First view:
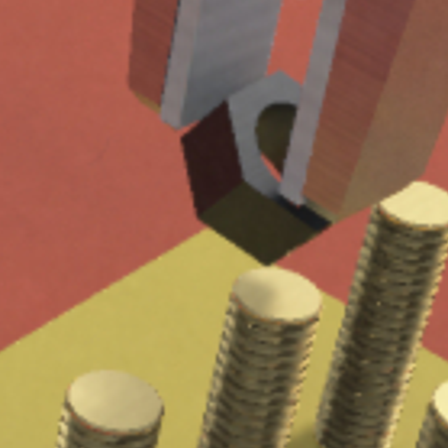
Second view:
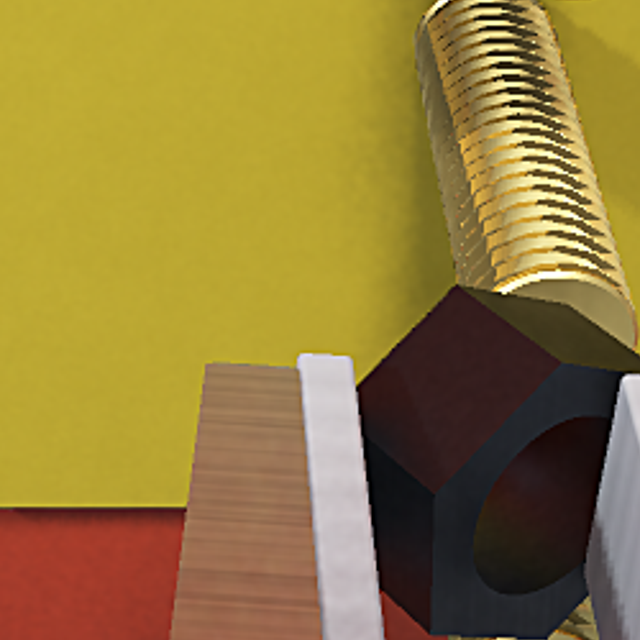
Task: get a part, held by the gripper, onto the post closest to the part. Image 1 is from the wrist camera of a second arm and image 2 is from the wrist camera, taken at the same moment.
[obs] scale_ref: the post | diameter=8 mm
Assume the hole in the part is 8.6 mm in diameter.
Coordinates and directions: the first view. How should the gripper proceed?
Tilt the part's rear end 29 degrees left and 18 degrees farther from the camera, pivoting on its leading end. Move the part 4.4 mm right and 3.7 mm closer to the camera. Then guide it straight on.
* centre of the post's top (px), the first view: (278, 293)
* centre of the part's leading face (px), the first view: (247, 189)
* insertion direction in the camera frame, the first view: [-0.11, 0.76, 0.64]
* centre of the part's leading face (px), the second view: (447, 420)
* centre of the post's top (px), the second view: (554, 341)
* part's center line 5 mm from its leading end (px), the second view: (524, 482)
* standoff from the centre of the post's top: 6.9 mm
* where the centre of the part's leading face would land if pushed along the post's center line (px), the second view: (431, 324)
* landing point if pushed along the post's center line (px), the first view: (232, 258)
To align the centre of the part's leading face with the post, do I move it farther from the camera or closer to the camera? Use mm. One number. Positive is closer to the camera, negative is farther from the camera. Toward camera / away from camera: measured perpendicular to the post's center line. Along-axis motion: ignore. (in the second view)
-2.1
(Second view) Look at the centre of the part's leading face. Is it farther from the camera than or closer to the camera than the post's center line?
closer
